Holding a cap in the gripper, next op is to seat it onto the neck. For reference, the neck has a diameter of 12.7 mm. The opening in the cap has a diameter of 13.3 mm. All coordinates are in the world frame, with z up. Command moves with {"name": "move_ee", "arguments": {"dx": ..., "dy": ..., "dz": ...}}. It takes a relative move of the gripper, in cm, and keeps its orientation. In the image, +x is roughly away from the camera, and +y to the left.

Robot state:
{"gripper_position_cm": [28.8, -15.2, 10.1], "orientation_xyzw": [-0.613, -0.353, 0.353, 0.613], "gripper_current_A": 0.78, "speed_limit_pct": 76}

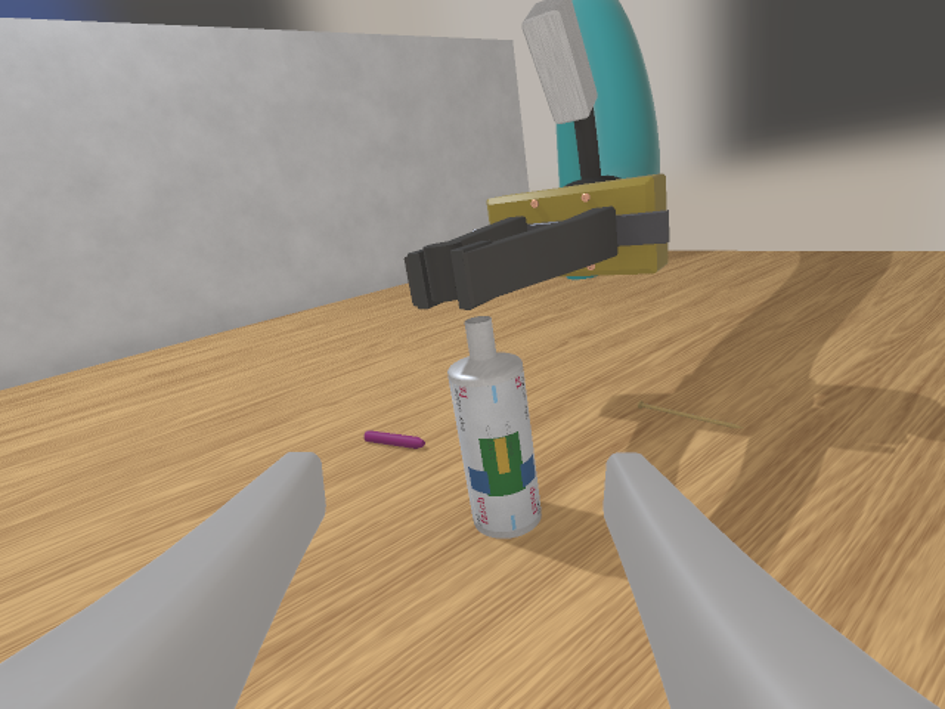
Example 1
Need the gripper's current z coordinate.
10.1
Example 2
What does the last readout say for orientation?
[-0.613, -0.353, 0.353, 0.613]
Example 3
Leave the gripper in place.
{"name": "move_ee", "arguments": {"dx": 0.0, "dy": 0.0, "dz": 0.0}}
